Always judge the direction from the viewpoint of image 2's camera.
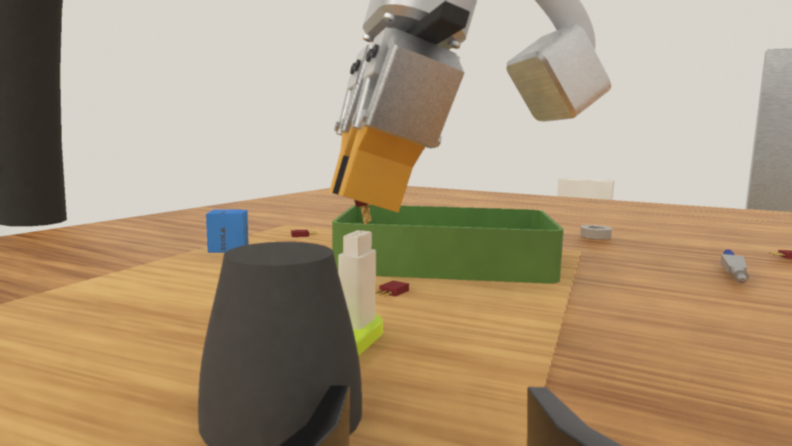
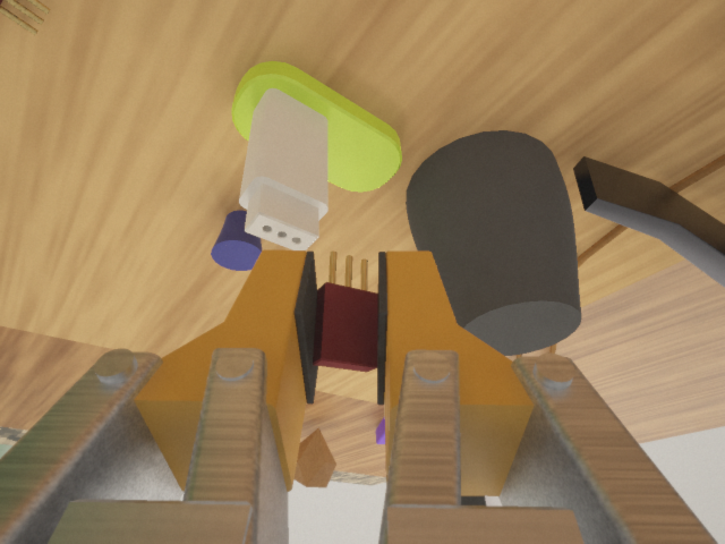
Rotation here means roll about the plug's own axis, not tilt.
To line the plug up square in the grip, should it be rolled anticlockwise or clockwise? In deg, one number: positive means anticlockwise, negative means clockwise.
+29
